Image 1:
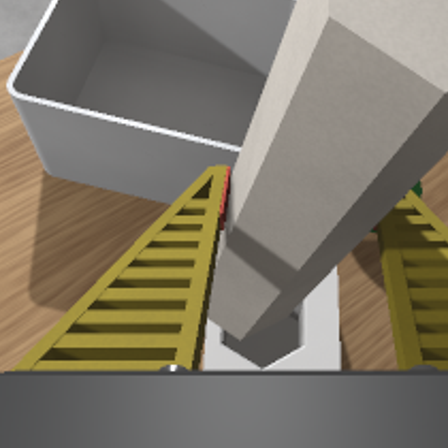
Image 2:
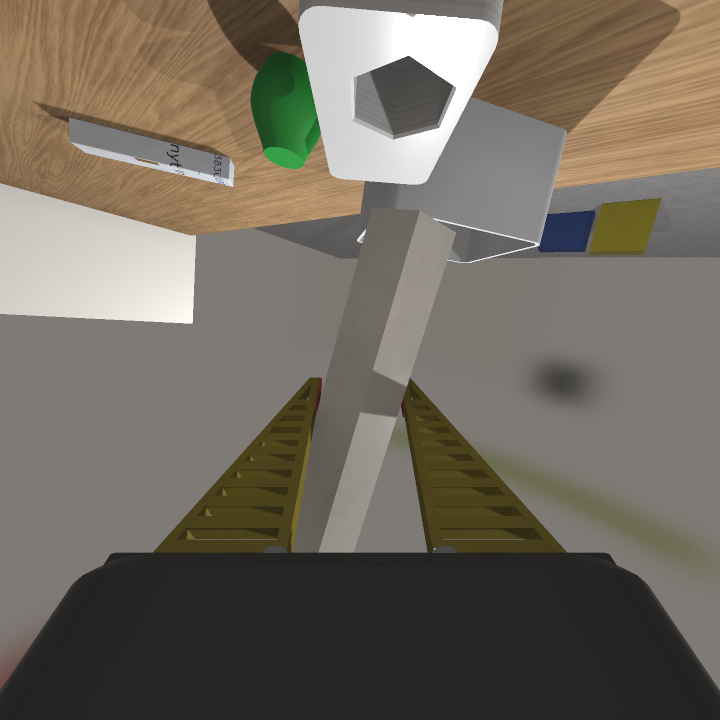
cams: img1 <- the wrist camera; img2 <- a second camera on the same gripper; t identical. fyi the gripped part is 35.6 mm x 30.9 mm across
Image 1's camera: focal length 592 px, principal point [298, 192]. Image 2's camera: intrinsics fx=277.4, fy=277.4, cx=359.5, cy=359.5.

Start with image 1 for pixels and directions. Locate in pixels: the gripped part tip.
[242, 288]

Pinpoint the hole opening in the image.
[263, 321]

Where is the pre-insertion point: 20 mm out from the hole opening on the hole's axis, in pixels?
[264, 306]

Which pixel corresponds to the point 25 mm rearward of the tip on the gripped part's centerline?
[258, 263]

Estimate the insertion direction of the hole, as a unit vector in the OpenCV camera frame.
[-0.07, 0.47, 0.88]

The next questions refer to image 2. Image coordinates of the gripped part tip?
[409, 227]

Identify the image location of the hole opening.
[399, 105]

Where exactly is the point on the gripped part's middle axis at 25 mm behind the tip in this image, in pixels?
[390, 292]

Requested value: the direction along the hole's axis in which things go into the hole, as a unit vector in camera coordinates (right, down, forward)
[0.07, -0.98, -0.17]

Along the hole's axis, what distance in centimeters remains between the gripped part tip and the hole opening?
4.00 cm

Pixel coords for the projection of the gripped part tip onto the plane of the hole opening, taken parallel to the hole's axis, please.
[421, 107]

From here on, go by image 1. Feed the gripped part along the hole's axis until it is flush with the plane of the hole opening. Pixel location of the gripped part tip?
[244, 320]

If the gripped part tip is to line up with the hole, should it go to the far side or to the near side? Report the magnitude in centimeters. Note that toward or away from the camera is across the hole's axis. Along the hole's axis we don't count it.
Near side, 0.02 cm

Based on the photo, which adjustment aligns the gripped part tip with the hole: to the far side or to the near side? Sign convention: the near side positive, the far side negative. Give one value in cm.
0.02

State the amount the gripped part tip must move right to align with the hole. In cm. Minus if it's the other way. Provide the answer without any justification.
0.80

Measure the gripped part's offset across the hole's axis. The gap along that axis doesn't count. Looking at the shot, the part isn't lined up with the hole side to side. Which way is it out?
Left

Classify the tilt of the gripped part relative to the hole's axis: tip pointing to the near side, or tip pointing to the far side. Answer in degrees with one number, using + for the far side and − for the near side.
1

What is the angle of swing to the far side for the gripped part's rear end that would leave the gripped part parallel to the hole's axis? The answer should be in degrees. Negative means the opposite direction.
1

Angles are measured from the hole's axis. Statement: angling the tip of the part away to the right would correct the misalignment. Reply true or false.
true
